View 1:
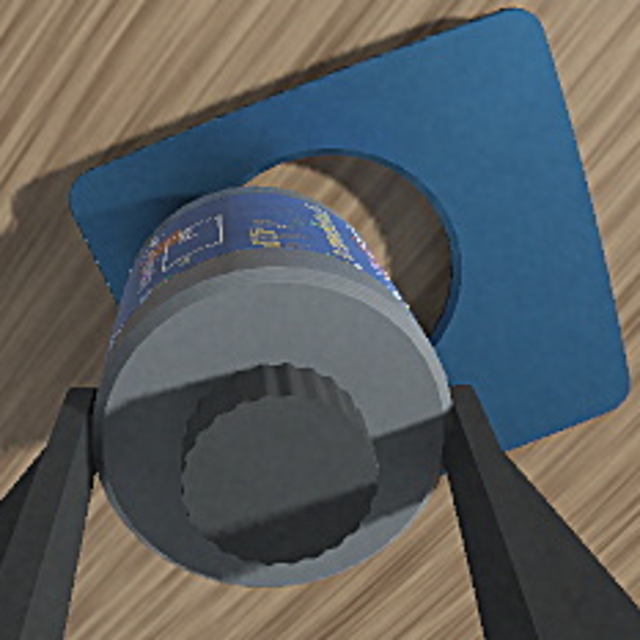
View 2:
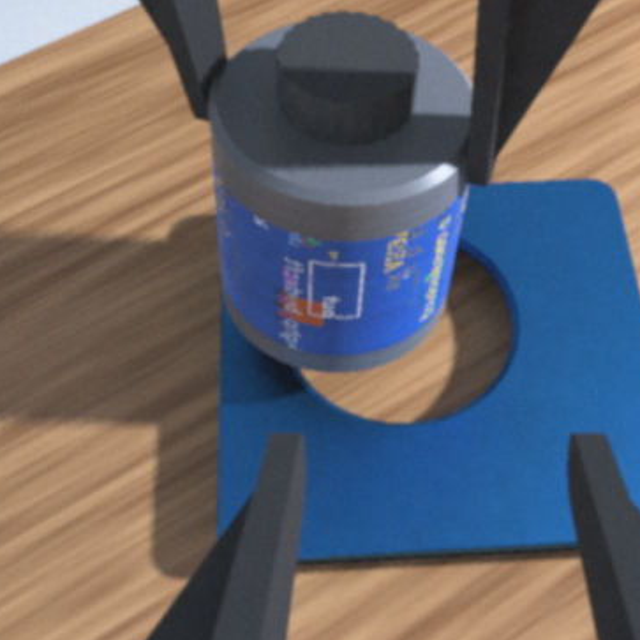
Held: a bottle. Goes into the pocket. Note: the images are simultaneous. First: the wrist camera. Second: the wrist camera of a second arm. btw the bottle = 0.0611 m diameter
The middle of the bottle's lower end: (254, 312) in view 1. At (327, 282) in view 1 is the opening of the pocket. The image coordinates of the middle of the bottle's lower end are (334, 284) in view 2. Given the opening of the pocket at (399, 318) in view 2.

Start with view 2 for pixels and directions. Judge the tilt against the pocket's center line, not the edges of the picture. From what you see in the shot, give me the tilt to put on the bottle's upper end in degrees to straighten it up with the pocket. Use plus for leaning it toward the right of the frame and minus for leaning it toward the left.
-3°

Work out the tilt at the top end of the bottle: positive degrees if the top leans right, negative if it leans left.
+3°
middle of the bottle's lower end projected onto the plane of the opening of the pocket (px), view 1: (253, 292)
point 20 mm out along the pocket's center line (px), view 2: (402, 278)

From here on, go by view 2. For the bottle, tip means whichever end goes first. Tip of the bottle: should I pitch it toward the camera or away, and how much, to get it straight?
Away, 5°

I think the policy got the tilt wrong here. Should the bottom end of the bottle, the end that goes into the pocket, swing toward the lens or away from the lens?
away
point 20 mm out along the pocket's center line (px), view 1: (336, 317)

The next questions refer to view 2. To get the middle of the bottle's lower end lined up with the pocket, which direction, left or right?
right
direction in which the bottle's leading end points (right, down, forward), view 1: [0.00, -0.31, 0.95]
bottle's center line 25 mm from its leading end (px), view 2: (338, 223)

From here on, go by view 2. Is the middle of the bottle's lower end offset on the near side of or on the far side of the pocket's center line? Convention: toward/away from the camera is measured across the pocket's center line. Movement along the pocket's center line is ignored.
far side
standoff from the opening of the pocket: 11.9 mm
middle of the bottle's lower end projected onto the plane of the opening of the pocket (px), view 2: (335, 307)
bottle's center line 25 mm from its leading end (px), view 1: (260, 353)
